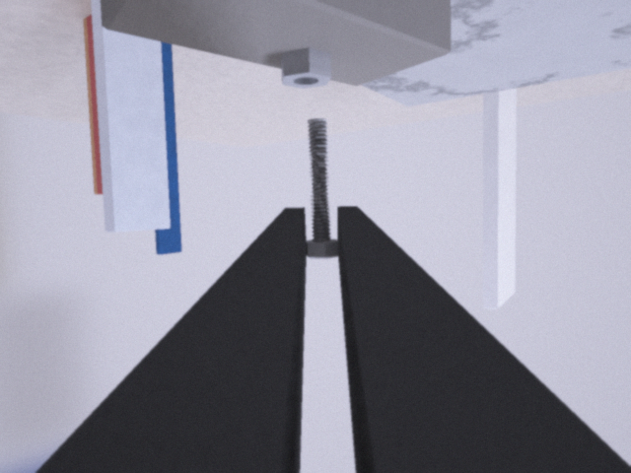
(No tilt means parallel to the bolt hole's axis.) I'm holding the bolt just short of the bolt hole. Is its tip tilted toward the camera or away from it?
Toward the camera.
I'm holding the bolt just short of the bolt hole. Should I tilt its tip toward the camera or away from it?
Away from the camera.
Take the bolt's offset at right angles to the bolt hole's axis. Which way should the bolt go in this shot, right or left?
It should go left.
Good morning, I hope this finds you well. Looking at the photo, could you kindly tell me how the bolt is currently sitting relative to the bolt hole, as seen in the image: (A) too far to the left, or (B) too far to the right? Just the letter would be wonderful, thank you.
B
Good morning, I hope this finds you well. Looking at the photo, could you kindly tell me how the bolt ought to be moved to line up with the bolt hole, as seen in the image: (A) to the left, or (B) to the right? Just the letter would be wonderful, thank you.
A
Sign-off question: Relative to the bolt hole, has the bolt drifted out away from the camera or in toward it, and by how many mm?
Out away from the camera, 8.0 mm
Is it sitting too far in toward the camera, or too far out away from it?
Too far out away from it
